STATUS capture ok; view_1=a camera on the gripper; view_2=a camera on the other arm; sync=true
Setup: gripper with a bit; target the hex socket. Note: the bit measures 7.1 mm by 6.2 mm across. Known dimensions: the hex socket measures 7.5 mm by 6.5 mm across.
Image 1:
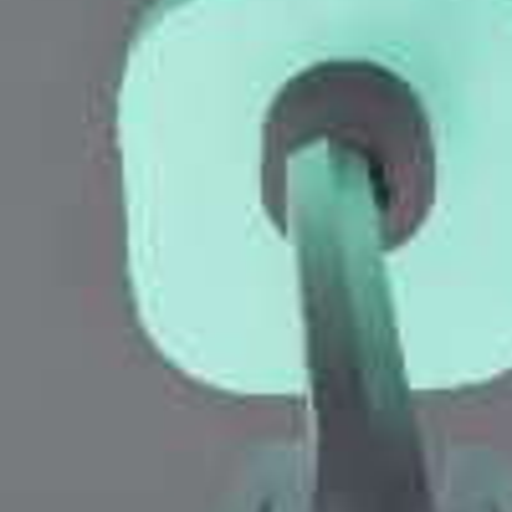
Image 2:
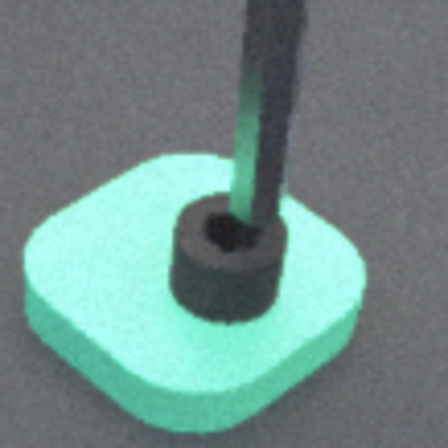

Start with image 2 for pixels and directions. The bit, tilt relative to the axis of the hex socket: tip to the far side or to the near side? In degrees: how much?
far side, 1.6°

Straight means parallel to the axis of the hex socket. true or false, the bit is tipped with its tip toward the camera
false

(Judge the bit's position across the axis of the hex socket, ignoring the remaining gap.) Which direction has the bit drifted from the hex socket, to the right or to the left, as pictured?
It has drifted to the right.

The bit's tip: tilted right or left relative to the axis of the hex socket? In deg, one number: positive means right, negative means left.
+2.4

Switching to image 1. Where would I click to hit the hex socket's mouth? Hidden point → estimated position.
[348, 181]

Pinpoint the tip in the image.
[325, 177]

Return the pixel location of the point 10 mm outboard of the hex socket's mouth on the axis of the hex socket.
[350, 230]

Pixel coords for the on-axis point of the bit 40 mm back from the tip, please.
[361, 425]

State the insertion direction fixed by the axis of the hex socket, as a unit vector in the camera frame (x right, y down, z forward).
[-0.02, -0.39, 0.92]

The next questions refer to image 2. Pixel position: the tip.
[257, 209]

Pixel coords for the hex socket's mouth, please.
[231, 230]

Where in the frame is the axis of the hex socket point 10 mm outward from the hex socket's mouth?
[240, 169]

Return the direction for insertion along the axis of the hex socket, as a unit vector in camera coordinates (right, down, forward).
[-0.04, 0.65, 0.76]

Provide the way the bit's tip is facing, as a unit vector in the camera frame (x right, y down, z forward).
[0.01, 0.64, 0.77]

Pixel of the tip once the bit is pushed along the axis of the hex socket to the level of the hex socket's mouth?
[253, 231]

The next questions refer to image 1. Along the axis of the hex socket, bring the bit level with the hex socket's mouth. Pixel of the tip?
[324, 160]
